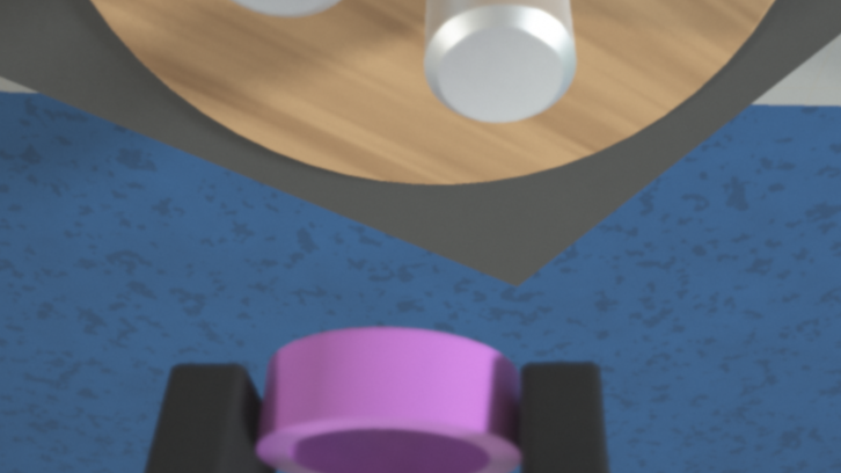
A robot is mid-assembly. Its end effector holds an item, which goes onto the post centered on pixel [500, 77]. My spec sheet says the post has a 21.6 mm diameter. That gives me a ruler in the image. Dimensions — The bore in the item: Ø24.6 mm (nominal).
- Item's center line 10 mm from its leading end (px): x=390, y=454
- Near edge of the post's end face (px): x=503, y=26

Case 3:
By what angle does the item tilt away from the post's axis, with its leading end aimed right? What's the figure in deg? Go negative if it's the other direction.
+1
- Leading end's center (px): x=394, y=376
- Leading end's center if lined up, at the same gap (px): x=509, y=309

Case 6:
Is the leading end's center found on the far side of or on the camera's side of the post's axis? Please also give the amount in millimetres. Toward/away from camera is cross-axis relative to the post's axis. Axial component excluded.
15.7 mm to the far side

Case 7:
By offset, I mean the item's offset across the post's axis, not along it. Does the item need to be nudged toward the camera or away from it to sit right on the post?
Toward it
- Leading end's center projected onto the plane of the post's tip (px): x=406, y=153
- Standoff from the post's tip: 39.1 mm
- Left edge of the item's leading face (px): x=269, y=374

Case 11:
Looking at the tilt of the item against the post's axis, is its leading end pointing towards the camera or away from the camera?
Towards

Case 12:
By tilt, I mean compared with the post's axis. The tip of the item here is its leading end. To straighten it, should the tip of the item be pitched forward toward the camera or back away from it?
The tip should be pitched back away from the camera.
